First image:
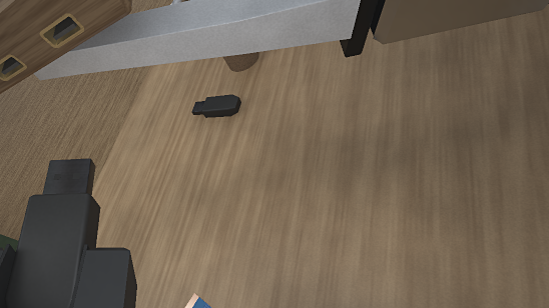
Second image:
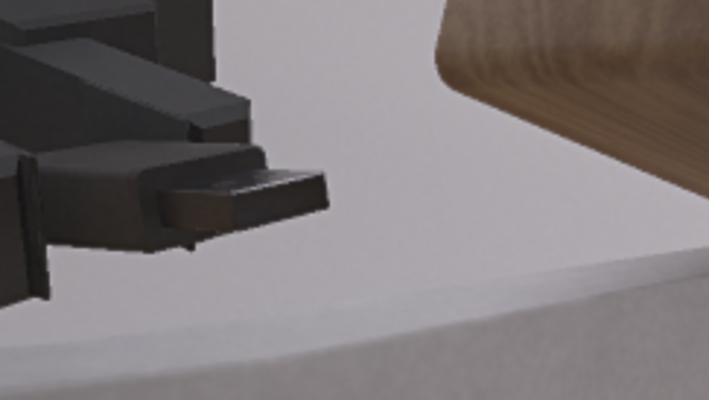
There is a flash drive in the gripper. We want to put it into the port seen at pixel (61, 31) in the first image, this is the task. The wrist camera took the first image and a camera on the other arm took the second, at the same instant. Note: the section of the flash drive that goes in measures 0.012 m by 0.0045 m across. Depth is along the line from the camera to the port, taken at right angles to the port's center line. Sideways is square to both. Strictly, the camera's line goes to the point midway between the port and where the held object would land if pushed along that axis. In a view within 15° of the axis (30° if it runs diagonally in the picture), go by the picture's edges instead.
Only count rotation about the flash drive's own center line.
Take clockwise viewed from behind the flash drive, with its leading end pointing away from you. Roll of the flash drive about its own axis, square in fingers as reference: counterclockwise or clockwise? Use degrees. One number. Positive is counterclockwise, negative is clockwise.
4
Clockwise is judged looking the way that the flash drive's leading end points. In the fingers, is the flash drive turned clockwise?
No
